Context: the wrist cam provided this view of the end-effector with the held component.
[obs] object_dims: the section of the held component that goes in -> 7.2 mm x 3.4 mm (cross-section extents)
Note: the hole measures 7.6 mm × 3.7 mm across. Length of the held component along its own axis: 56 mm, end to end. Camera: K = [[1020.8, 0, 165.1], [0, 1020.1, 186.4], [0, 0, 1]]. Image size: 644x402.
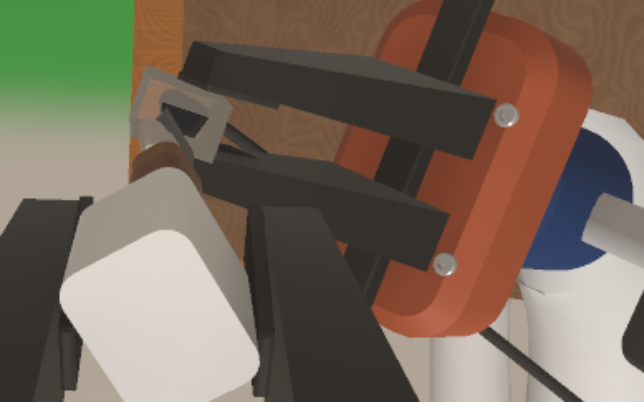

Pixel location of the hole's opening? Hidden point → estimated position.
[181, 121]

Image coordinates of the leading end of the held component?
[169, 135]

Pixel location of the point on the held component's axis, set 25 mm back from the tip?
[166, 199]

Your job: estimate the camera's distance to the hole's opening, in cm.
15.4 cm

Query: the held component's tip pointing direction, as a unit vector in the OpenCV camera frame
[0.02, -0.33, 0.94]

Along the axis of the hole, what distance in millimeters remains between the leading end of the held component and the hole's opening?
Hard to tell when looking along the axis: about 7 to 24 mm. A side view would settle it.

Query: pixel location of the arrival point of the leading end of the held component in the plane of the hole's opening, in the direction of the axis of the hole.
[163, 117]

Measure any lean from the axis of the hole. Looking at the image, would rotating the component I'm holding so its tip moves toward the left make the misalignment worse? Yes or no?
No

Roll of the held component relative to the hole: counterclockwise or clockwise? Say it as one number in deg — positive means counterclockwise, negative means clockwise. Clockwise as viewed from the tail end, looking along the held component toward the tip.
-41

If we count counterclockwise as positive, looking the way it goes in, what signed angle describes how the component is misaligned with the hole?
-41°

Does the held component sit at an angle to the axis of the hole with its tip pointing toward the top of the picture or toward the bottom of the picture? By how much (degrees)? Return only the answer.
up, 8°

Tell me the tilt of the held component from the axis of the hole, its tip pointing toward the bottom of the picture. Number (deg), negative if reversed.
-8

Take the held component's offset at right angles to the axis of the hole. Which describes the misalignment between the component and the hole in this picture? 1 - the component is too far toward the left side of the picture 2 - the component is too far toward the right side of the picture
1
